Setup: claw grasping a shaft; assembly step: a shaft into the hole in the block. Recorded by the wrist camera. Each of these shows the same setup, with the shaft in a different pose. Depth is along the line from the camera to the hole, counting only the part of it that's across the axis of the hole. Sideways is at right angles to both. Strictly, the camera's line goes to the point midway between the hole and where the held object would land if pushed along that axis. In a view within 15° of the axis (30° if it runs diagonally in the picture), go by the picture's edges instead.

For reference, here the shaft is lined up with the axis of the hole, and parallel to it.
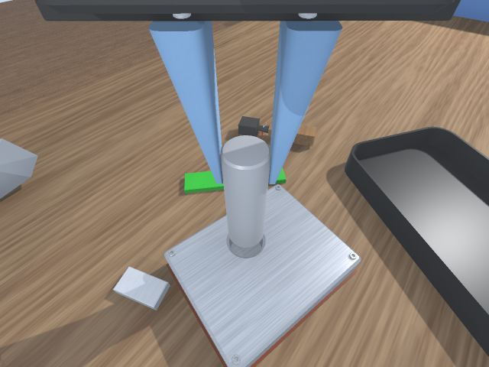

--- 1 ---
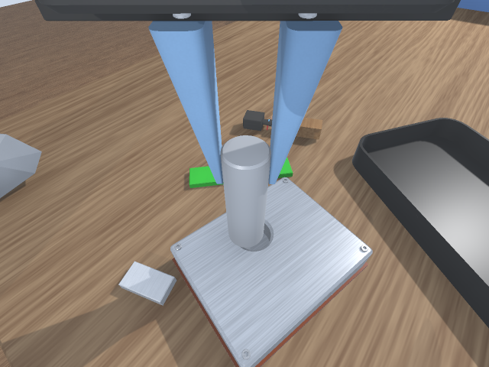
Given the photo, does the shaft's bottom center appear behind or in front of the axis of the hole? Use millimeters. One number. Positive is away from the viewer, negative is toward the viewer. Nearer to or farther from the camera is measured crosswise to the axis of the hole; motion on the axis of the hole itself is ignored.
-1.5
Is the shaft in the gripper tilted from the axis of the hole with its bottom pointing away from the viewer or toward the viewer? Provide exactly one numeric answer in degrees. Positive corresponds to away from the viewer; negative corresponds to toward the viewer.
0

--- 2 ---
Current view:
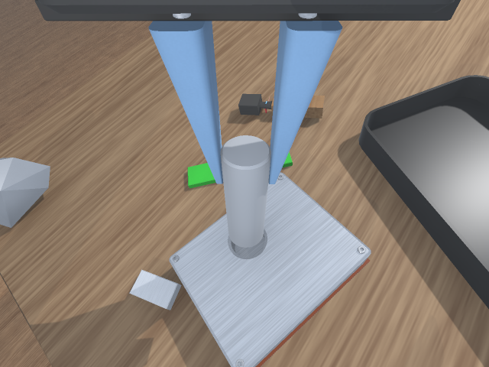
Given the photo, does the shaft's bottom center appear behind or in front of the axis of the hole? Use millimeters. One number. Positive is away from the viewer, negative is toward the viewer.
2.8
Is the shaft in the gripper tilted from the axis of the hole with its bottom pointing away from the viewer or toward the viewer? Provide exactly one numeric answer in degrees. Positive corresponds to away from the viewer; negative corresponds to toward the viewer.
-4

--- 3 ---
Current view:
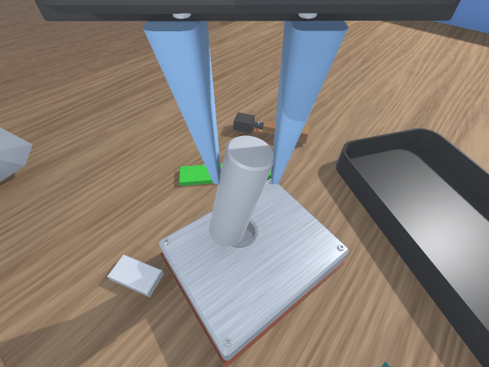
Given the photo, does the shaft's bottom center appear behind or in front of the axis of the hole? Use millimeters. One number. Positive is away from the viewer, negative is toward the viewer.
-8.0
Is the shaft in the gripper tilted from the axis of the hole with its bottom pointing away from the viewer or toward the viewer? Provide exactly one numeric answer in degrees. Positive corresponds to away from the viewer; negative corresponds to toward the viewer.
0

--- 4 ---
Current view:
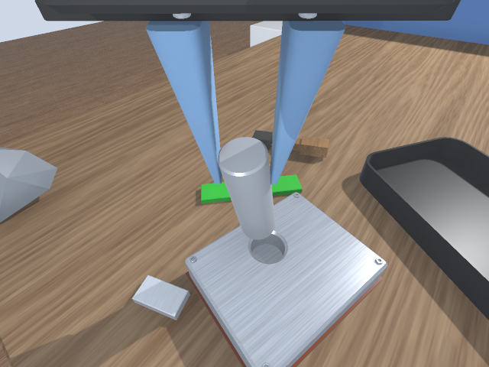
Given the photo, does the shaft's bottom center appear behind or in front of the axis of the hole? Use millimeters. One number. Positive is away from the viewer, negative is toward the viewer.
9.6
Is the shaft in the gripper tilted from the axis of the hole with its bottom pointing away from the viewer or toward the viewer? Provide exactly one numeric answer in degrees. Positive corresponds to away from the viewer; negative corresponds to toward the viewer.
12

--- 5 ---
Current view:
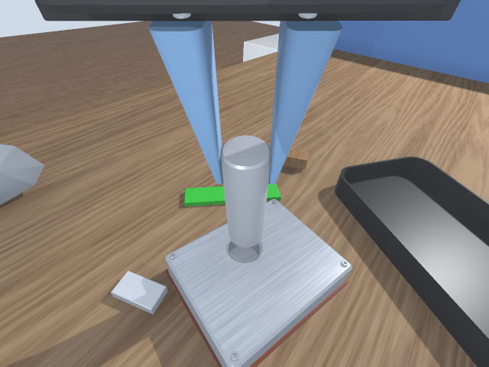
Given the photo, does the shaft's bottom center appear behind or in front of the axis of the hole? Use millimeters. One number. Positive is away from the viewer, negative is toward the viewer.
-4.3
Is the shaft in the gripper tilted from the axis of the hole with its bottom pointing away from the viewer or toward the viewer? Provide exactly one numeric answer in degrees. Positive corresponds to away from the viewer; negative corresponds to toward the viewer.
8

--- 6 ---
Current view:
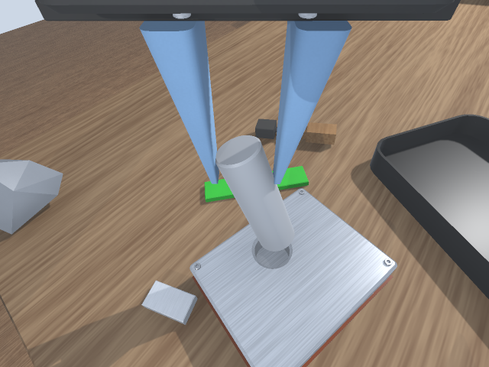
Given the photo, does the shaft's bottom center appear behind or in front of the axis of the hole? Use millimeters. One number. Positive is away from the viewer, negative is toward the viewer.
3.6
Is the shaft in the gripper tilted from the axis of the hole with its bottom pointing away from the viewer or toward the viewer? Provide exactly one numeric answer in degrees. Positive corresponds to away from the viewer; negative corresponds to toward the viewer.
-5
